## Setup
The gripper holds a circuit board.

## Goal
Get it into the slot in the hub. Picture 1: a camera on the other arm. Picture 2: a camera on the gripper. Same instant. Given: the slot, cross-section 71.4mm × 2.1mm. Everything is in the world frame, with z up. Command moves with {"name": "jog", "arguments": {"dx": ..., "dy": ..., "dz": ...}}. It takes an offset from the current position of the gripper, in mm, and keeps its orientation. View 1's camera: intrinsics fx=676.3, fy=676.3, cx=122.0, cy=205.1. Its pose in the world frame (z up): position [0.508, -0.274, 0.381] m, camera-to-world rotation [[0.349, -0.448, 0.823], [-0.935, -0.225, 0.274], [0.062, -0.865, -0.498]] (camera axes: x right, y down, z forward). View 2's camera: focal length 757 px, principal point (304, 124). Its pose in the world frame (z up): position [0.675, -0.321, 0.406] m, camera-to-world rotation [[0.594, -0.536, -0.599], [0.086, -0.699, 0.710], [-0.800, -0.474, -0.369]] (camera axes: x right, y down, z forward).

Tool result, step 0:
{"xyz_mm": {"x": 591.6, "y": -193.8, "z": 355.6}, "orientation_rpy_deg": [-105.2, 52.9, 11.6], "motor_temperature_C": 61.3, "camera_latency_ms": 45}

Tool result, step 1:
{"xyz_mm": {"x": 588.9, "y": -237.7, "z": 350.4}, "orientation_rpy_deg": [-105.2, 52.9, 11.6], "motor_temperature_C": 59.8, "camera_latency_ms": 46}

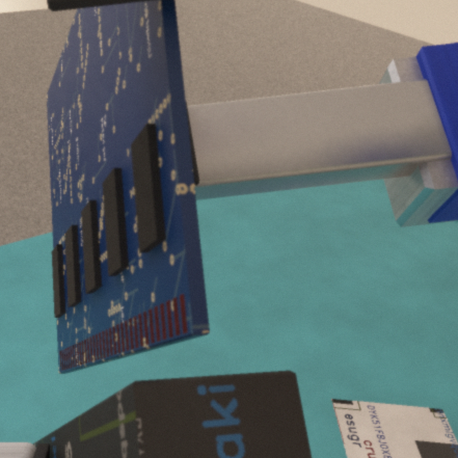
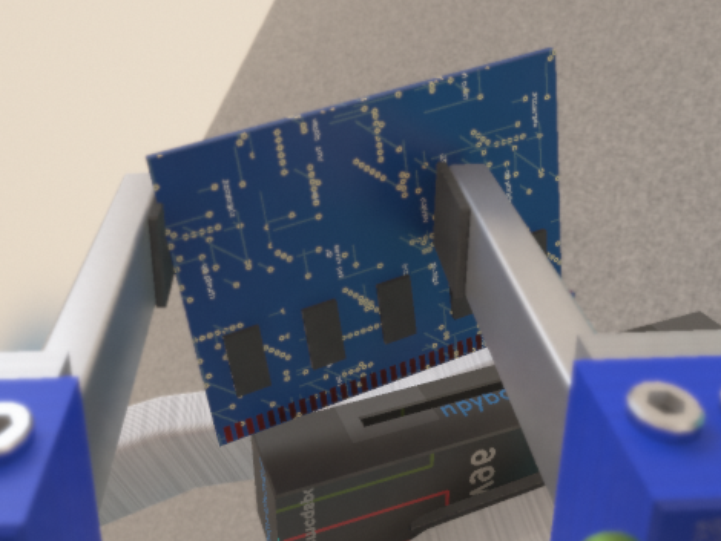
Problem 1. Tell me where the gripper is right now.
{"x": 588.9, "y": -237.7, "z": 350.4}

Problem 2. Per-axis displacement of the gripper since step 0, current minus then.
{"x": -2.7, "y": -43.9, "z": -5.2}

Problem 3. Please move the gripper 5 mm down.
{"name": "jog", "arguments": {"dx": 0.0, "dy": 0.0, "dz": -5.0}}
